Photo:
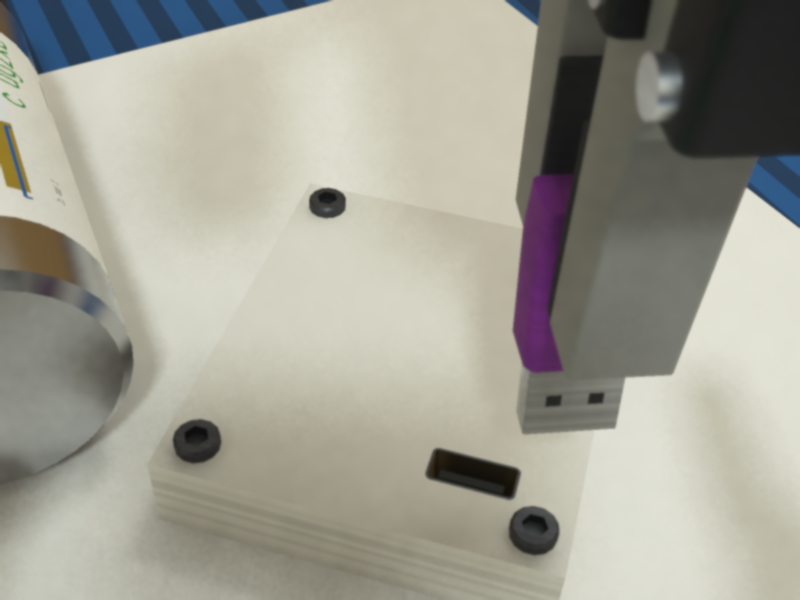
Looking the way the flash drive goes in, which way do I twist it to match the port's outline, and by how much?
Clockwise, 22°
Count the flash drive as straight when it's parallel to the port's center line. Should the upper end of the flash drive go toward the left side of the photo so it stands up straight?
No
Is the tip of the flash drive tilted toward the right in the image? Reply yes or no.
yes
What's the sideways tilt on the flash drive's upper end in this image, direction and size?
Left, 3°
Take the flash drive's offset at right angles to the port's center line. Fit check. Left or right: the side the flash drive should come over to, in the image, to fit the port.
Left
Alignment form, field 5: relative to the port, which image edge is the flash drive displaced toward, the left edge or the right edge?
Right edge
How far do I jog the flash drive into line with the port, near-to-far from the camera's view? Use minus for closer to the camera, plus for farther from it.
+4.6 mm
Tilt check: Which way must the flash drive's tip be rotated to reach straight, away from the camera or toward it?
The tip must be rotated 7° away from the camera.
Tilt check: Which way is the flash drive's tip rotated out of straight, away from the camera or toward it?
The tip is rotated 7° toward the camera.
